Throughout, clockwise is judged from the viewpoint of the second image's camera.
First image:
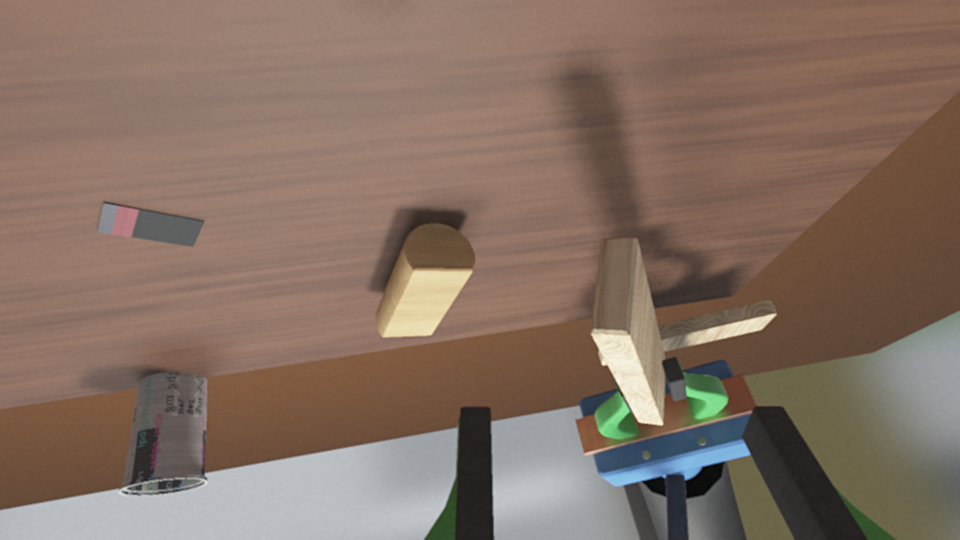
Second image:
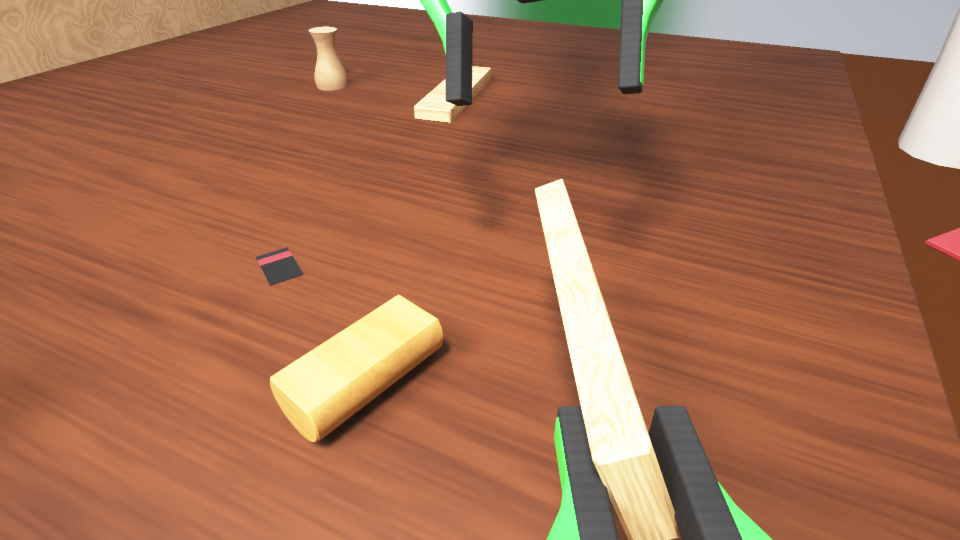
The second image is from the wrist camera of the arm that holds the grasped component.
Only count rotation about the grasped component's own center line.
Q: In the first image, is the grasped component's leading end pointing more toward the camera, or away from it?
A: Toward
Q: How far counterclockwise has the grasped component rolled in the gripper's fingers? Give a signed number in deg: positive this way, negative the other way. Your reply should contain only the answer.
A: +22
